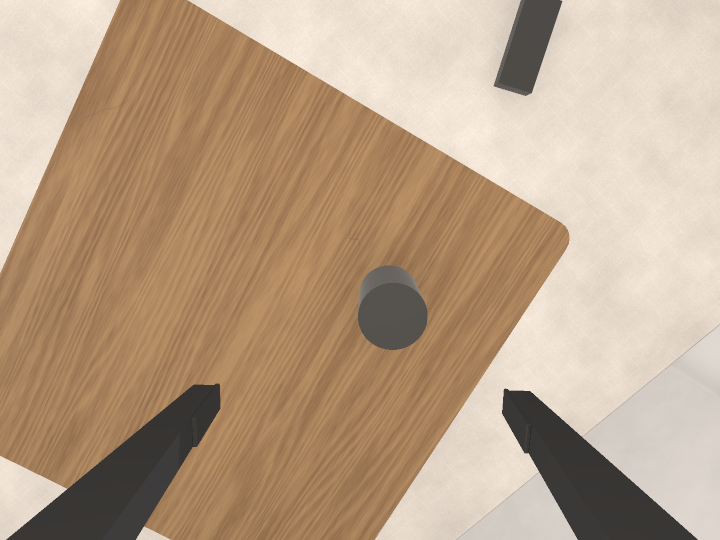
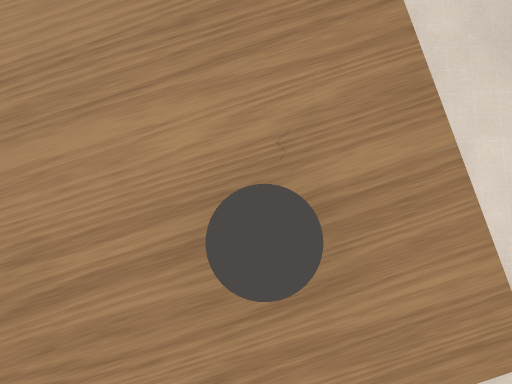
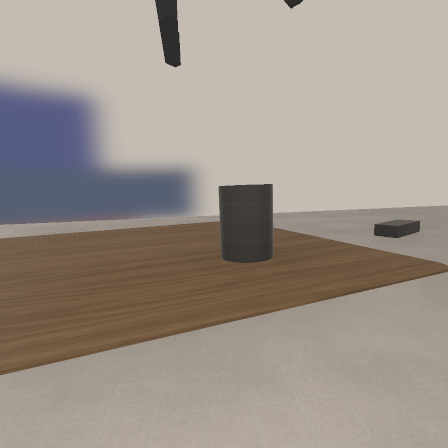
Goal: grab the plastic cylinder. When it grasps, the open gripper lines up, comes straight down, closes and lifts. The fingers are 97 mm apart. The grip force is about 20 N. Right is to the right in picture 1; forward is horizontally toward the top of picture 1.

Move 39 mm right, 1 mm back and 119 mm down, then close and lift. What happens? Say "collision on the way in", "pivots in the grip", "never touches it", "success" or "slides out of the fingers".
success
